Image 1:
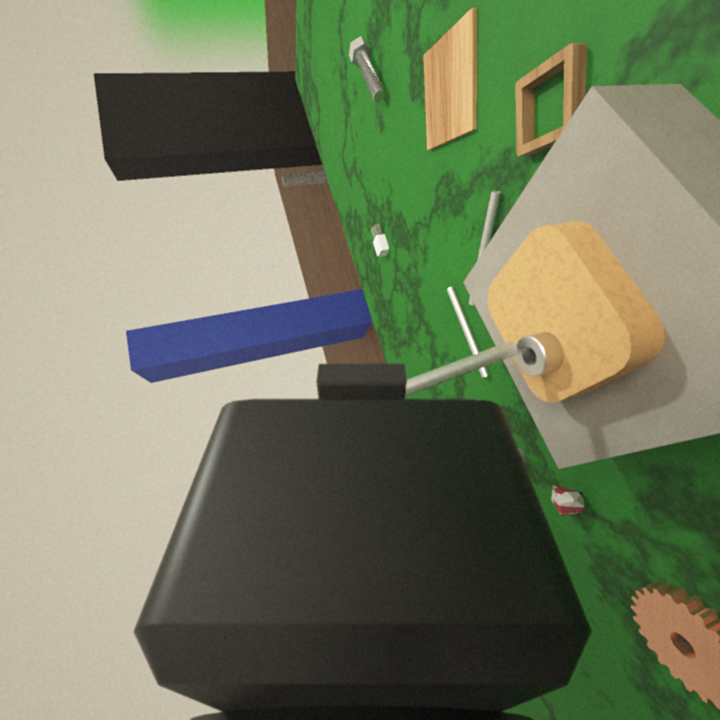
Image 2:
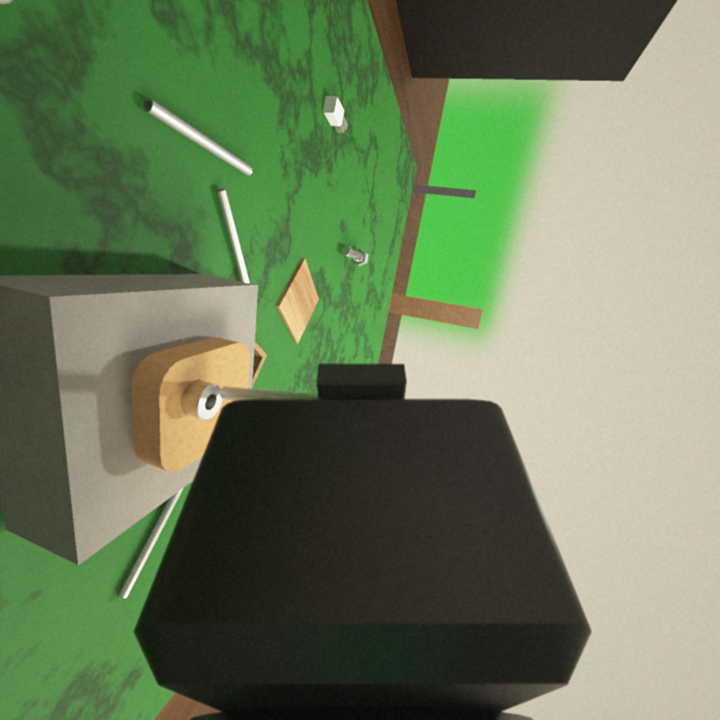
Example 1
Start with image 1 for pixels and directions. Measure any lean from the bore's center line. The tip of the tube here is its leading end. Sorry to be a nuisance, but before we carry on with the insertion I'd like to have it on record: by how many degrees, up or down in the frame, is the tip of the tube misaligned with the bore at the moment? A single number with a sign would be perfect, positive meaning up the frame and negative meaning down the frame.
+6°

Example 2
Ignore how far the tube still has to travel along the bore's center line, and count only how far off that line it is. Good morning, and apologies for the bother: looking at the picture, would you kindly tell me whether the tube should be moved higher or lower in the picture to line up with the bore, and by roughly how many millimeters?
Lower, by 4.8 mm

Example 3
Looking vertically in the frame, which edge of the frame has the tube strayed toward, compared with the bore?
The top edge

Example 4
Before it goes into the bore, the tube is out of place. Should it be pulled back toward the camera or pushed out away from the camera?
Pulled back

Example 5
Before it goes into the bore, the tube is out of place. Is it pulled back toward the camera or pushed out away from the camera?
Pushed out

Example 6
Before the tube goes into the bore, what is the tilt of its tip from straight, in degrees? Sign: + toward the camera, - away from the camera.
+10°

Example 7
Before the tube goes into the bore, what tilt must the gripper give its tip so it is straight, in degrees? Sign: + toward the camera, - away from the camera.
-10°

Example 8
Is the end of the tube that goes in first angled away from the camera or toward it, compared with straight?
toward
